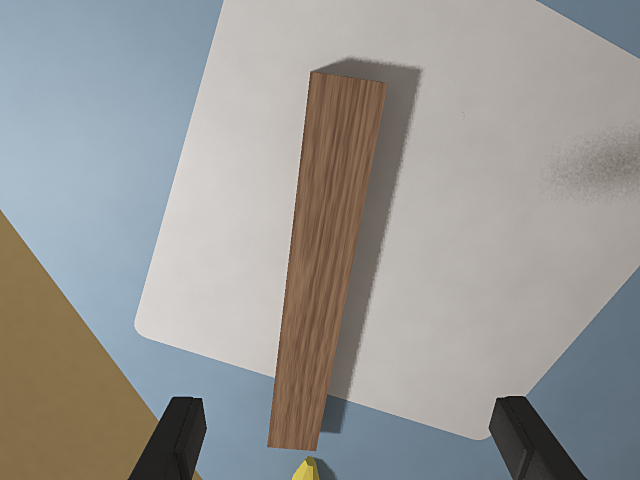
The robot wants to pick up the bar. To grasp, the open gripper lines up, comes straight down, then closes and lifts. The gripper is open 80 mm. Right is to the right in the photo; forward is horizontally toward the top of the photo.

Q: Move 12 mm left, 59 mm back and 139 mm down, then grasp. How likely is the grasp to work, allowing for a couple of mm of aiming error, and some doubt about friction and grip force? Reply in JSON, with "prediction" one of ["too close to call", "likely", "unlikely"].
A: {"prediction": "likely"}

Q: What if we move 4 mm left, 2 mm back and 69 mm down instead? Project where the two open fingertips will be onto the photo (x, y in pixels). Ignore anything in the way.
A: [236, 287] and [416, 288]

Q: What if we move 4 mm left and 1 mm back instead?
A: [189, 415] and [475, 414]

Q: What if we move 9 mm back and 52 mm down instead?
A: [241, 323] and [434, 324]
